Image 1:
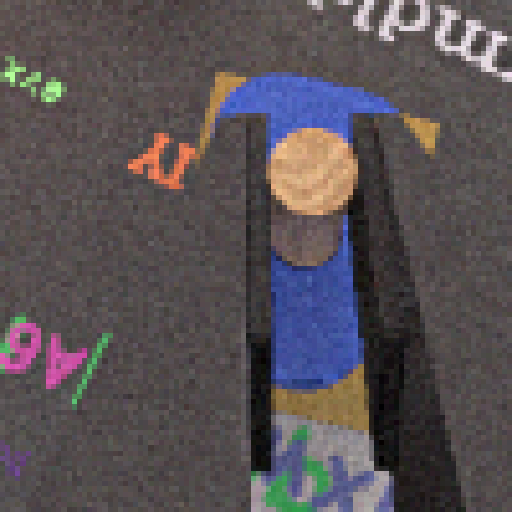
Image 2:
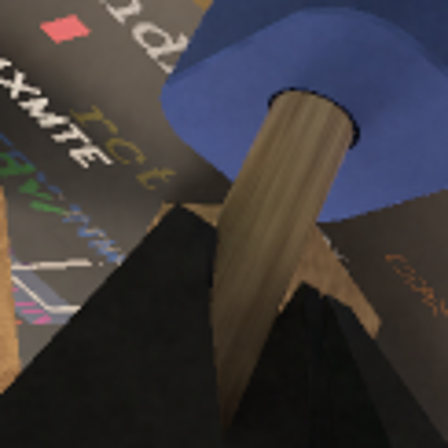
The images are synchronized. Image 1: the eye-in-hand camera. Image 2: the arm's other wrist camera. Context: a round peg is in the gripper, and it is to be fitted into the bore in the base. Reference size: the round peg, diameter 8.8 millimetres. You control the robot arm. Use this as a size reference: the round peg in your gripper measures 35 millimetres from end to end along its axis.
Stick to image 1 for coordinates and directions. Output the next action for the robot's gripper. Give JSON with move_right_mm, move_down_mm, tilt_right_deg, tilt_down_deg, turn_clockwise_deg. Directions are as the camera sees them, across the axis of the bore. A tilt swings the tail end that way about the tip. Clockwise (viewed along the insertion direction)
{"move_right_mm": -0.2, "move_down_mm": -0.3, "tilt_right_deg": 0, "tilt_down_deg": 0, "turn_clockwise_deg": 0}
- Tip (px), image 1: [305, 231]
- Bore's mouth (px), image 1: [303, 229]
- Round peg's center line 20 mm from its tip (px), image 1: [309, 201]
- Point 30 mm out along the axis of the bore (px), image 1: [311, 179]
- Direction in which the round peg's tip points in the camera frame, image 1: [0.02, 0.15, 0.99]
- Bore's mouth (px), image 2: [313, 121]
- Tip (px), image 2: [312, 120]
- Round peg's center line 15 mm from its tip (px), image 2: [256, 241]
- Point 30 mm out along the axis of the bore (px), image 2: [190, 384]
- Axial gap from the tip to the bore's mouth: 0.2 mm
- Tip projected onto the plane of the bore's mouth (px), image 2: [313, 118]
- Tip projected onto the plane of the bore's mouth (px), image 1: [305, 232]
